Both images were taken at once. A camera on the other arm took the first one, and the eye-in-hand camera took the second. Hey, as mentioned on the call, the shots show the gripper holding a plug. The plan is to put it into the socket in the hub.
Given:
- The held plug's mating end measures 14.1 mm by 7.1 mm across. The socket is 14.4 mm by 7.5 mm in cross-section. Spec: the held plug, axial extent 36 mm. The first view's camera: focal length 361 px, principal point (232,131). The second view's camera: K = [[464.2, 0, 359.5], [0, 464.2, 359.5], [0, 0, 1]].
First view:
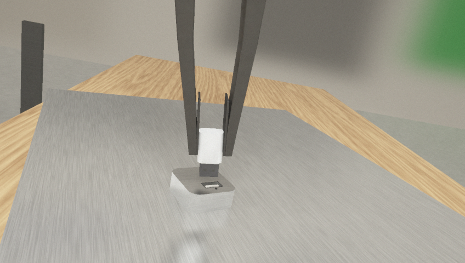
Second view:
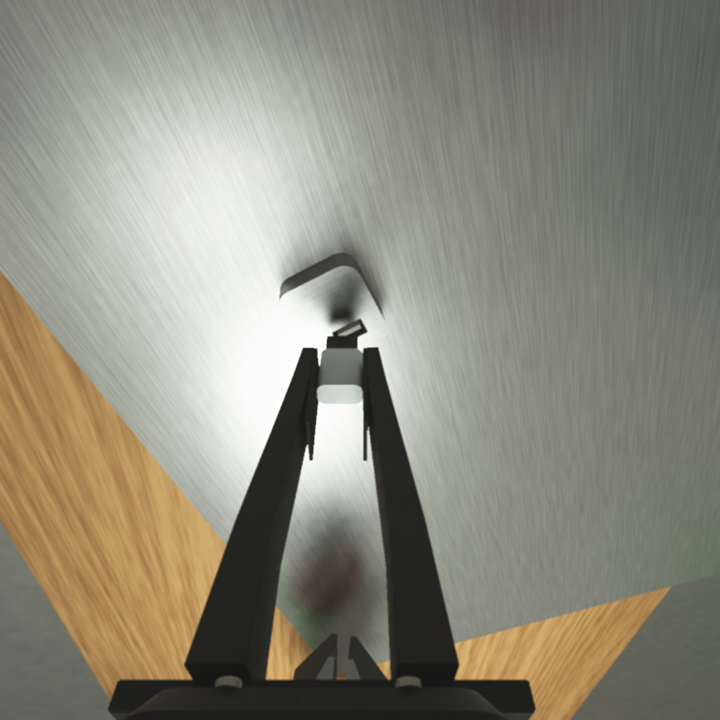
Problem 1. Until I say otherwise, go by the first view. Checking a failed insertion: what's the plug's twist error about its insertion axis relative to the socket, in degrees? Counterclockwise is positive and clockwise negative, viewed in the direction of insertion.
-26°

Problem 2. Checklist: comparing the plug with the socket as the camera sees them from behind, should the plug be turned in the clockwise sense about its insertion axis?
No

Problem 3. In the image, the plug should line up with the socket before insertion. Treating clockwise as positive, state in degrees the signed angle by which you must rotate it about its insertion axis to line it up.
-26°

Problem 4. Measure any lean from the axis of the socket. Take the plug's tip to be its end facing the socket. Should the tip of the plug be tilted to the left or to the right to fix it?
The tip should be tilted to the left.

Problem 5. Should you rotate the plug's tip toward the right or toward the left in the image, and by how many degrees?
Toward the left, 6°

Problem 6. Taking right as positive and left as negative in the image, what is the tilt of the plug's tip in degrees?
6°

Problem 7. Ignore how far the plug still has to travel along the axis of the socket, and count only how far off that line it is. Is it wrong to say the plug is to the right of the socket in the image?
Yes

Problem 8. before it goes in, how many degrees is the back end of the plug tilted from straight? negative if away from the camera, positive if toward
+4°
